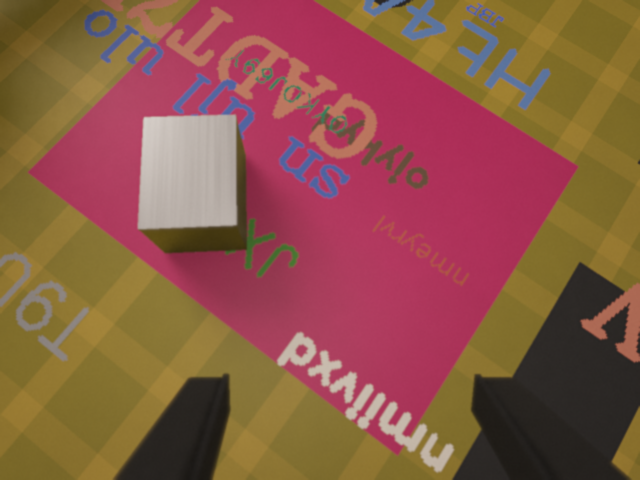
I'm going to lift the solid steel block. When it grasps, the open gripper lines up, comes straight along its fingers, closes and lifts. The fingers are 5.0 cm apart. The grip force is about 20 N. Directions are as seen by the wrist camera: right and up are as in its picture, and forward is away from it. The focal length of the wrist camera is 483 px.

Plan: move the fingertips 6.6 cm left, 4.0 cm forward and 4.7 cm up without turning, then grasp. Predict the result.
A finger hits the solid steel block on the way in.
